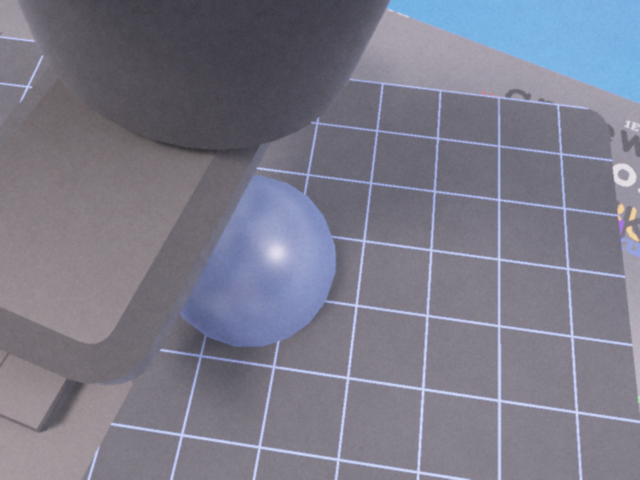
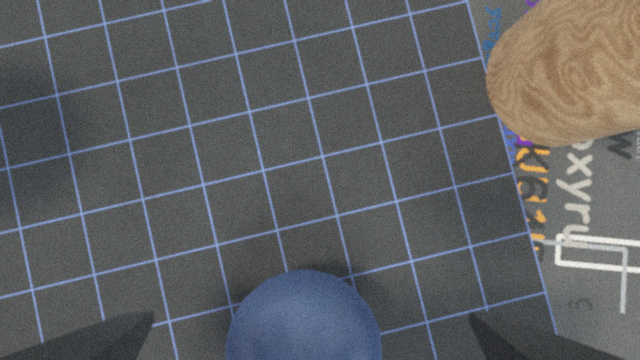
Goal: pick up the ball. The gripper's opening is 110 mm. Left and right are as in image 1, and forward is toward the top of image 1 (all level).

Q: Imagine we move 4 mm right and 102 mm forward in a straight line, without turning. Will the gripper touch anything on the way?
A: No
